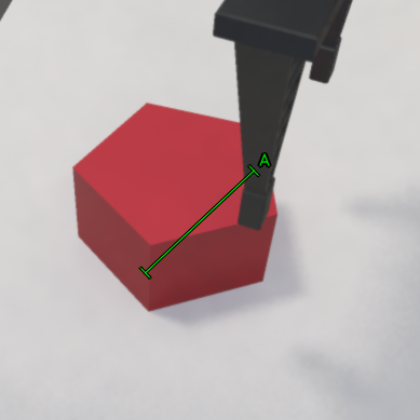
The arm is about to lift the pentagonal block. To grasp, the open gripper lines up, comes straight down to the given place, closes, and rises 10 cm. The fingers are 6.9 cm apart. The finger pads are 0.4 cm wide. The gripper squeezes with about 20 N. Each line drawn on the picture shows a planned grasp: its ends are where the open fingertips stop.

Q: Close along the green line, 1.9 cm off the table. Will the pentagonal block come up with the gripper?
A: No.
